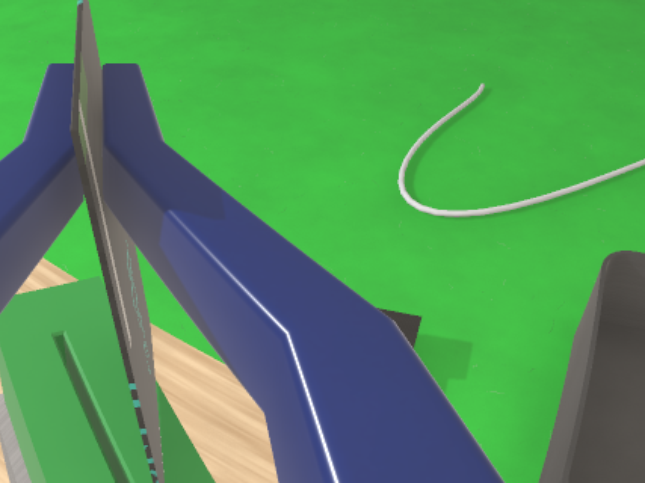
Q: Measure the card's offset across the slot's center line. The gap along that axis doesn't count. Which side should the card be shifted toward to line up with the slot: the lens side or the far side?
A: the lens side
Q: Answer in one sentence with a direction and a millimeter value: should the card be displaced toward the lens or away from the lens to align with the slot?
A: It should be displaced 1 mm toward the lens.
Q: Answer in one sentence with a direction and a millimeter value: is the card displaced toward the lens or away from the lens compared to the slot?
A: It is displaced 1 mm away from the lens.
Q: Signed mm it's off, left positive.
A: -12 mm
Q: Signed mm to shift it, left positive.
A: 12 mm
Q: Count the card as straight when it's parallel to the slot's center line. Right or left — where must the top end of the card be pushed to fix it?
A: It must be pushed to the right.
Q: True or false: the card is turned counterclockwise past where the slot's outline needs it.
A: False
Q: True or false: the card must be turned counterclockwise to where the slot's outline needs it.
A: True
